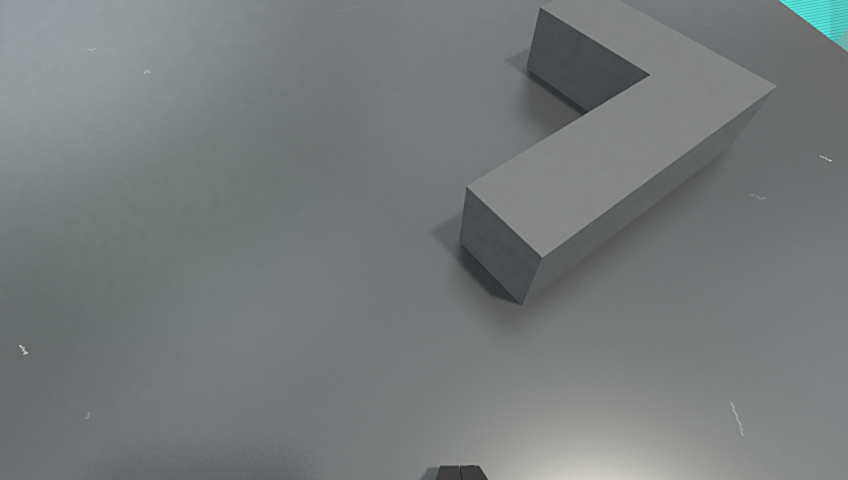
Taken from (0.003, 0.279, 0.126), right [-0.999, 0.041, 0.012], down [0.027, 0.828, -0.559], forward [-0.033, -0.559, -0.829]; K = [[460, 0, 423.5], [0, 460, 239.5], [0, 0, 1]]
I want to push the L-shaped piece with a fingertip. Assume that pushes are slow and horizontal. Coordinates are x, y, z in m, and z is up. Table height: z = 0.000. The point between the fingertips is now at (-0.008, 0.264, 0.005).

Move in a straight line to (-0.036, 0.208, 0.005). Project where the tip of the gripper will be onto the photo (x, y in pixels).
(535, 264)

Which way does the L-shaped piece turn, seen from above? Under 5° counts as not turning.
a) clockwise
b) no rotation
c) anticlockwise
b

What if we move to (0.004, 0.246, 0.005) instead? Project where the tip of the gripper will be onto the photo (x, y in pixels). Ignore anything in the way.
(408, 398)

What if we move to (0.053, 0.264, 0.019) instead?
(170, 478)
